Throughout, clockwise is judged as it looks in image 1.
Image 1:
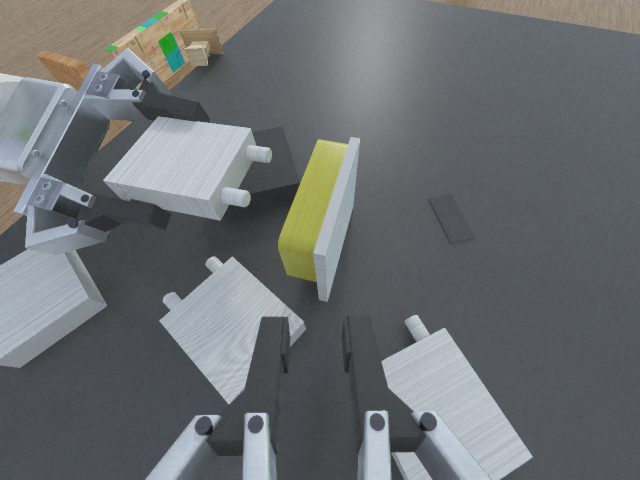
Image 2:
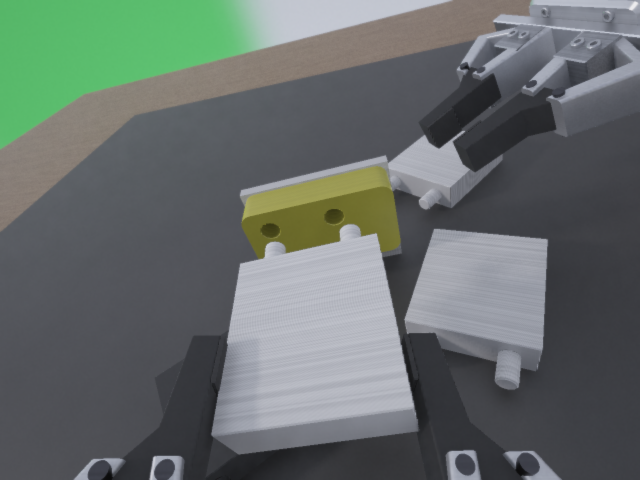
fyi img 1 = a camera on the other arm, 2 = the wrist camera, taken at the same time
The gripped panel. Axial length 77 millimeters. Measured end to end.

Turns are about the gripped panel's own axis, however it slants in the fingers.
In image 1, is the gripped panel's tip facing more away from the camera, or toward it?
Toward

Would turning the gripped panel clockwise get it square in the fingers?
No
